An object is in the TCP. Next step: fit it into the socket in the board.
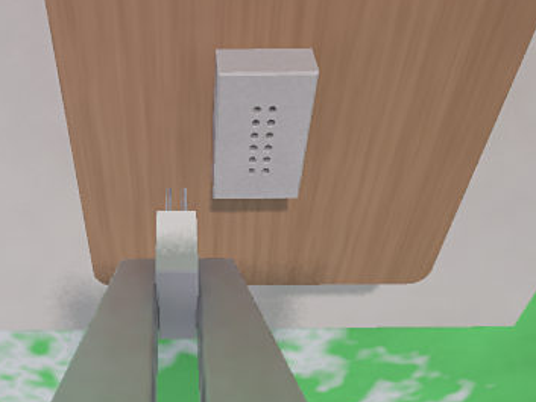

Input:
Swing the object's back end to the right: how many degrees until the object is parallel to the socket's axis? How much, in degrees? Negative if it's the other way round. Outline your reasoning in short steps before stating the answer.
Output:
Leading end at [176, 218]
20 mm back along its center line: [177, 307]
If it were straight, that would be at [175, 307]
The difference has a component of 1.6 px to the right
At about 6.61 px/mm, that's 1.6 / 6.61 = 0.2 mm
Its back end leans asin(0.2 / 20) = 1° that way, so its leading end points to the left
So: -1

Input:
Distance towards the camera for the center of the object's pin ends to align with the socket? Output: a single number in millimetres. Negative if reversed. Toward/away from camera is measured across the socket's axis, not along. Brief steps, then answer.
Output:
Leading end at [176, 218], socket at [261, 142]
Gap along the axis ≈ 8.7 mm
Pushed straight in, it lands at [176, 186]
Its miss has a component of 36.7 px further from the camera
Scale that way ≈ 4.5 px/mm
Offset = 36.7 / 4.5 = 8.2 mm
So: 8.2

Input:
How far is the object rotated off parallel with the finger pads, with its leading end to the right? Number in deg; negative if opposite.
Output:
0

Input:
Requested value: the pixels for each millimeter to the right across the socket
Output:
5.8

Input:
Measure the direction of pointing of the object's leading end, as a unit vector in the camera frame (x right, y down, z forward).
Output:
[-0.01, -0.72, 0.69]

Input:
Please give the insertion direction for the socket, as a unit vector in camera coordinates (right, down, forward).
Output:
[0.00, -0.72, 0.69]
